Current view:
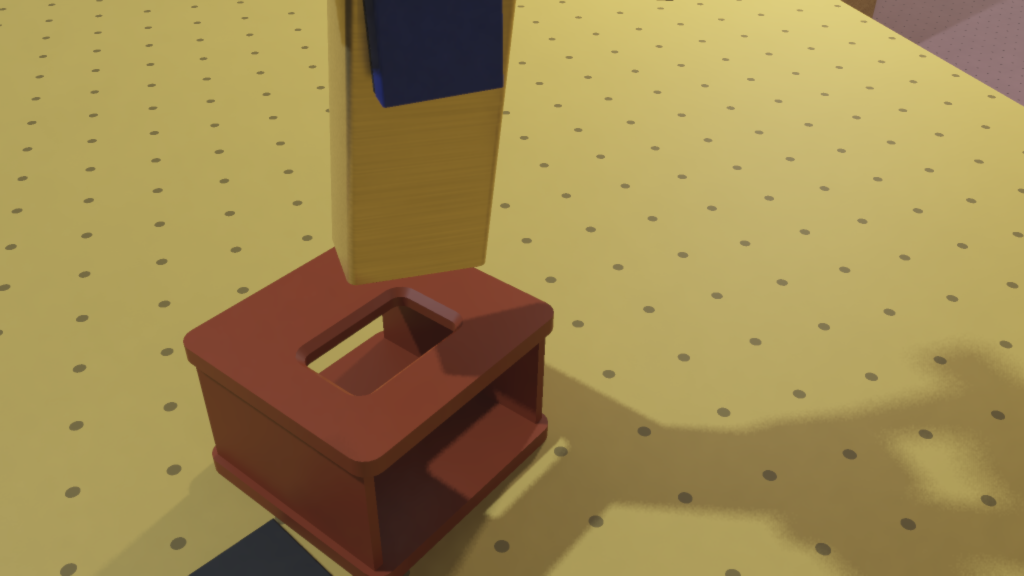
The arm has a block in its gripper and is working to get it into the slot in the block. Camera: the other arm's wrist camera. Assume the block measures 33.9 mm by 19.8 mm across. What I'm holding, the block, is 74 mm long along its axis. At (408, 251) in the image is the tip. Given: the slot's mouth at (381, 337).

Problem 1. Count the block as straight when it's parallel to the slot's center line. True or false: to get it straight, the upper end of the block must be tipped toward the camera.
False
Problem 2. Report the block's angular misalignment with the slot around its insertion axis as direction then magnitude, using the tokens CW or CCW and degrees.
CW 31
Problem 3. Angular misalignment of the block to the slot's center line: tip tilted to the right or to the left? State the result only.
Left
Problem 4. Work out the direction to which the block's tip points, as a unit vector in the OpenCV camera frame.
[-0.11, 0.75, 0.65]
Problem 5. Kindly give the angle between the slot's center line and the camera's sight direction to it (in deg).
50
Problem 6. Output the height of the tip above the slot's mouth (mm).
26.7
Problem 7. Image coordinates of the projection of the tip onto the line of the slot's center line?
(373, 252)
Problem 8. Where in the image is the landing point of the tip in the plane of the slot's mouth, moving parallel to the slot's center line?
(413, 336)
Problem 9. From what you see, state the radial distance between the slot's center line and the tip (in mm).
8.4
